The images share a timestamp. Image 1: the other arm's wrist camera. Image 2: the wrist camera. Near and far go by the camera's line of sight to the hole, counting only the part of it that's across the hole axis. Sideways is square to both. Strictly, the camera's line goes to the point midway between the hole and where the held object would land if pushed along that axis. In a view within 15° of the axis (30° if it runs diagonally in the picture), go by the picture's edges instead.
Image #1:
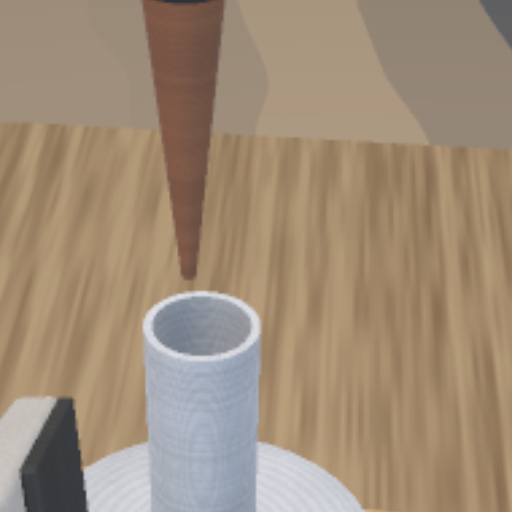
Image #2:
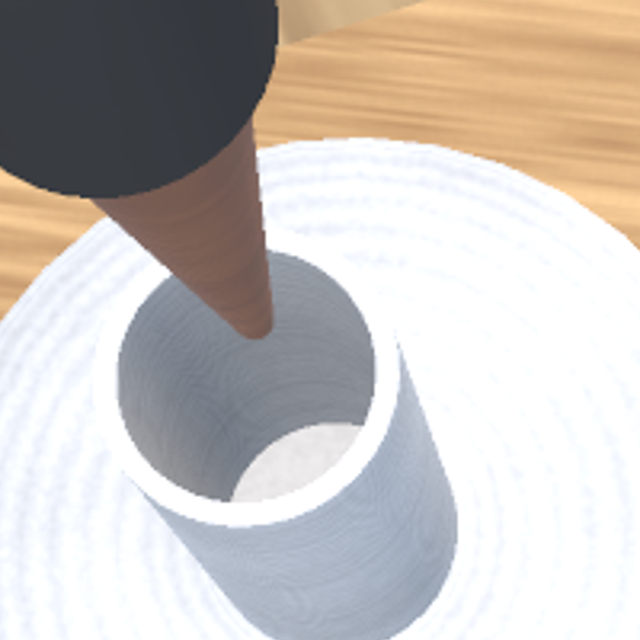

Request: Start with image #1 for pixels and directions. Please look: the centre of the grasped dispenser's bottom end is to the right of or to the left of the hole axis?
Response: left
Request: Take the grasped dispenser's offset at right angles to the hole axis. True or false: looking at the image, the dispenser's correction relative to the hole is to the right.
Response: True
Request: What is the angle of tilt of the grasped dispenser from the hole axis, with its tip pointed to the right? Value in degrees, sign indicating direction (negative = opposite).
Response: 0
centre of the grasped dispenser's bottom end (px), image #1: [188, 275]
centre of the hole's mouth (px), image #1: [202, 325]
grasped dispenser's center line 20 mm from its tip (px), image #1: [186, 164]
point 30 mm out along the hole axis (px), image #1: [200, 163]
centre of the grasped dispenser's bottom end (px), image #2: [254, 320]
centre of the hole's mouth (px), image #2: [245, 374]
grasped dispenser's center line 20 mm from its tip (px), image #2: [204, 222]
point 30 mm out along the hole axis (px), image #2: [166, 236]
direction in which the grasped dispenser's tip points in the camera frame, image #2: [0.09, 0.28, 0.96]
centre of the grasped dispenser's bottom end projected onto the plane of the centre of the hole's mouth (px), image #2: [275, 361]
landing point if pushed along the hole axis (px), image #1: [189, 324]
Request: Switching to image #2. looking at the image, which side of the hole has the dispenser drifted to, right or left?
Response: right
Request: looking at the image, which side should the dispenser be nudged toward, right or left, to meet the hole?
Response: left
